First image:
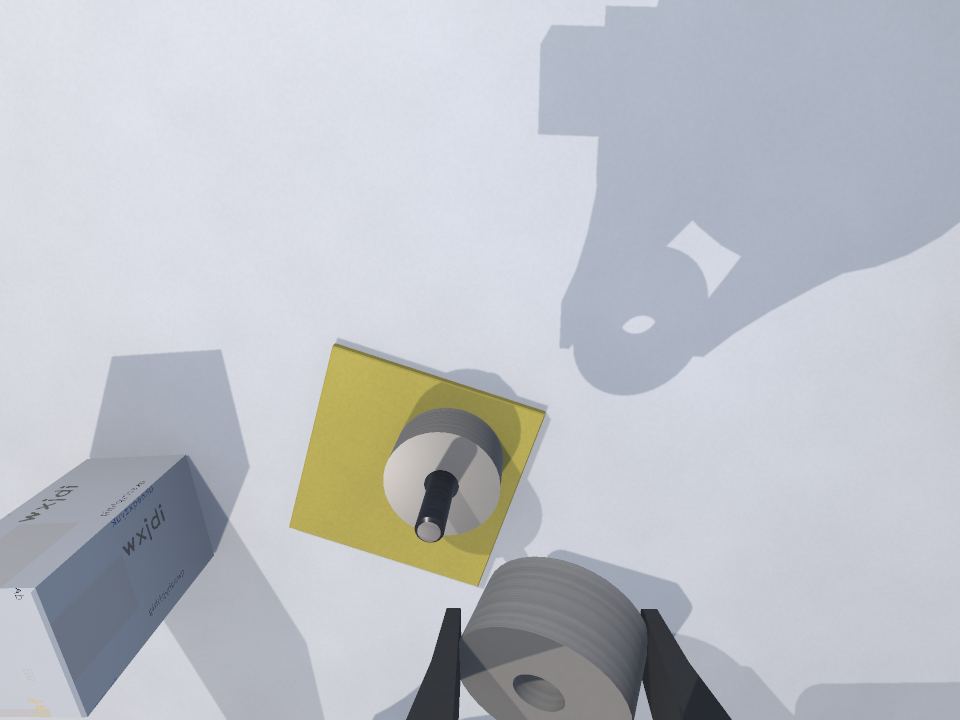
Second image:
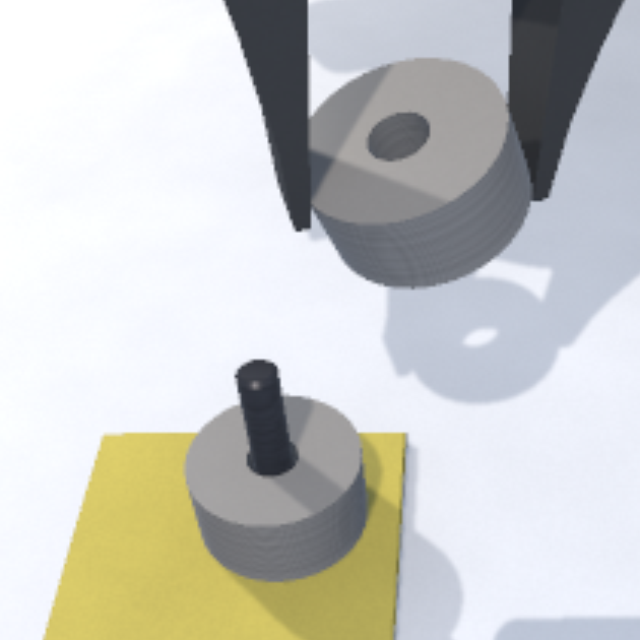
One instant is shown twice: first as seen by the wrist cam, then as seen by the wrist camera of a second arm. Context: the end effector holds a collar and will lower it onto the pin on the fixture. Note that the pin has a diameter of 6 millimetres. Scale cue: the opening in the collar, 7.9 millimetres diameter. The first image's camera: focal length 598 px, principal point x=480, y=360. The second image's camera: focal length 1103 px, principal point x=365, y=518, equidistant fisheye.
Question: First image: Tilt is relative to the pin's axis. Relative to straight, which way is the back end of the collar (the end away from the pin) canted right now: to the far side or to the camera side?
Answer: Far side

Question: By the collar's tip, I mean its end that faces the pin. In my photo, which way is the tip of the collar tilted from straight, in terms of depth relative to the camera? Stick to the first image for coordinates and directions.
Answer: Toward the camera

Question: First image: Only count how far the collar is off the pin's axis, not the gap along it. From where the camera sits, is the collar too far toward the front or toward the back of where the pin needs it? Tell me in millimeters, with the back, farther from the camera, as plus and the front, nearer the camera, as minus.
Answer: -2 mm

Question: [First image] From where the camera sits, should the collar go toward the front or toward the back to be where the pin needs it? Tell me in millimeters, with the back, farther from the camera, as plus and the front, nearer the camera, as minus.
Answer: +2 mm

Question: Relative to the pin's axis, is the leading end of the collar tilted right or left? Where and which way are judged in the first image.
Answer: right
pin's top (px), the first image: x=428, y=532
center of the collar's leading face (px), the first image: x=564, y=617
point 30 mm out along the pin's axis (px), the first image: x=396, y=652
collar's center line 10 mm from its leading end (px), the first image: x=545, y=672
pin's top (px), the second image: x=256, y=370
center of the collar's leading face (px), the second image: x=430, y=204
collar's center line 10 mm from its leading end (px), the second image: x=406, y=153
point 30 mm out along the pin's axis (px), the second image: x=222, y=186
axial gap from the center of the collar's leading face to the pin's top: 21 mm
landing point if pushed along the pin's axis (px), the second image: x=434, y=330
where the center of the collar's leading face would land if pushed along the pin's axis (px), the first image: x=558, y=536
